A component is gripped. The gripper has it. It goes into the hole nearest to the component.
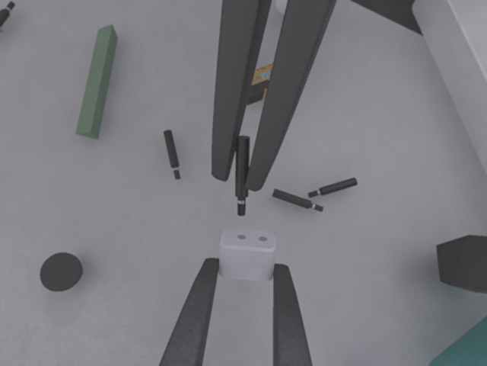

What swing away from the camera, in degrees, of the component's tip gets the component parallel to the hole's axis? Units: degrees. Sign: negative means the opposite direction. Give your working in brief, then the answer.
Tip at (241, 214)
30 mm back along its center line: (242, 144)
If it were straight, that would be at (245, 145)
The difference has a component of 0.2 px farther from the camera
At about 0.63 px/mm, that's 0.2 / 0.63 = 0.3 mm
Its tail end leans asin(0.3 / 30) = 1° that way, so its tip points closer to the camera
Answer: 1
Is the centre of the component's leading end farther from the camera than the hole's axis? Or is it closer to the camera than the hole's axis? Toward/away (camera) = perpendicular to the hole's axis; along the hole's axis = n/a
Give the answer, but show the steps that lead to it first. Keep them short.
Tip at (241, 214), hole at (241, 236)
Gap along the axis ≈ 12.4 mm
Pushed straight in, it lands at (239, 239)
Its miss has a component of 3.1 px closer to the camera
Scale that way ≈ 1.16 px/mm
Offset = 3.1 / 1.16 = 2.7 mm
Answer: Closer
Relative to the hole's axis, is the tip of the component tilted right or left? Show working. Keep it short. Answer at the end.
Tip at (241, 214)
30 mm back along its center line: (242, 144)
If it were straight, that would be at (245, 145)
The difference has a component of 3.3 px left
At about 2.55 px/mm, that's 3.3 / 2.55 = 1.3 mm
Its tail end leans asin(1.3 / 30) = 2° that way, so its tip points right
Answer: Right
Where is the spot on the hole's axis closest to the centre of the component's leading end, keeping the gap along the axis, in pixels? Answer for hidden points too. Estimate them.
(243, 211)
